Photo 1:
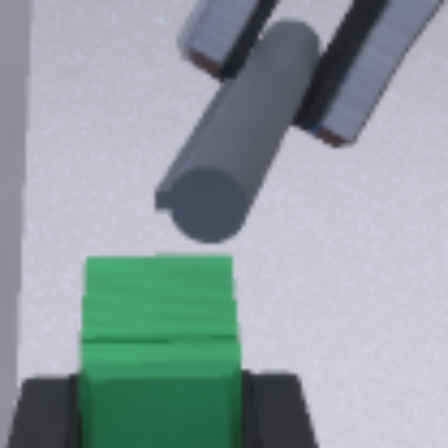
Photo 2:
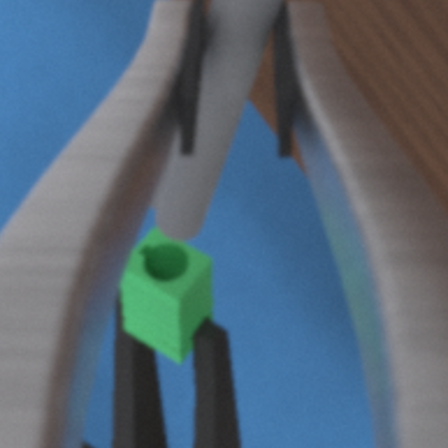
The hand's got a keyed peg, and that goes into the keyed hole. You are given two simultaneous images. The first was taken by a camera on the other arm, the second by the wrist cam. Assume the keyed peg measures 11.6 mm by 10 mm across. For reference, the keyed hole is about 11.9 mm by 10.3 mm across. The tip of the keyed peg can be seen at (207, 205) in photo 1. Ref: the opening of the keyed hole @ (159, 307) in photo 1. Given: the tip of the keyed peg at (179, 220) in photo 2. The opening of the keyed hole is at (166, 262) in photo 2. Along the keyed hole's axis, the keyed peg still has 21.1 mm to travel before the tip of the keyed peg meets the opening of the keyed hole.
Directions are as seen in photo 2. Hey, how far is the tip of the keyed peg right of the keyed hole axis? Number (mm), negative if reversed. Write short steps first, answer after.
Tip at (179, 220), keyed hole at (166, 262)
Gap along the axis ≈ 21.1 mm
Pushed straight in, it lands at (181, 283)
Its miss has a component of 14.2 px right
Scale that way ≈ 4.55 px/mm
Offset = 14.2 / 4.55 = 3.1 mm
So: 3.1
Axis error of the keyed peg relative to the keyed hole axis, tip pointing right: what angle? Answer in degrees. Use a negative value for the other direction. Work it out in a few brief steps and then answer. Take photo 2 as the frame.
Tip at (179, 220)
50 mm back along its center line: (233, 55)
If it were straight, that would be at (172, 37)
The difference has a component of 59.2 px right
At about 5.55 px/mm, that's 59.2 / 5.55 = 10.7 mm
Its tail end leans asin(10.7 / 50) = 12° that way, so its tip points left
So: -12
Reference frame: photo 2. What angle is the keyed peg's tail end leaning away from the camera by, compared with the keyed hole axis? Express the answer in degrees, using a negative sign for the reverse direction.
-5
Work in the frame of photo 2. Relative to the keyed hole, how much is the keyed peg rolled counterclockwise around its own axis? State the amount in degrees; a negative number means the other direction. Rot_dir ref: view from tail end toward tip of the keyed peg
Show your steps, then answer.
Across its tip, its midline runs from (156, 204) to (201, 235)
Matched to the keyed hole, that would run from (157, 203) to (201, 236)
So it's rolled about 2° counterclockwise
So: 2
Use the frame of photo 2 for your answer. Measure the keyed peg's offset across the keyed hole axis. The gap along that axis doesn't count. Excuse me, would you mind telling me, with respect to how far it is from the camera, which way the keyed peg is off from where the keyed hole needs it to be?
Too near the camera
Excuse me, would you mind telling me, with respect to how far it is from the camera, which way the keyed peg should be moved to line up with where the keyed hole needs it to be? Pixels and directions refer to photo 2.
Farther from the camera
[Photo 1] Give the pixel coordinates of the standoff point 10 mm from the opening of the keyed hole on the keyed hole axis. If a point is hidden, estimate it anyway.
(158, 267)
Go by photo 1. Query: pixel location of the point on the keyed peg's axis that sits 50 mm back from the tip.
(271, 86)
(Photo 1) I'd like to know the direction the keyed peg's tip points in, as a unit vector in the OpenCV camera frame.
[-0.21, 0.43, -0.88]
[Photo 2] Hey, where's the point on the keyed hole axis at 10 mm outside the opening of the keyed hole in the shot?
(164, 232)
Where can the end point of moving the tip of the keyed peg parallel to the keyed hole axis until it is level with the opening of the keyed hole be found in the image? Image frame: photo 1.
(213, 284)
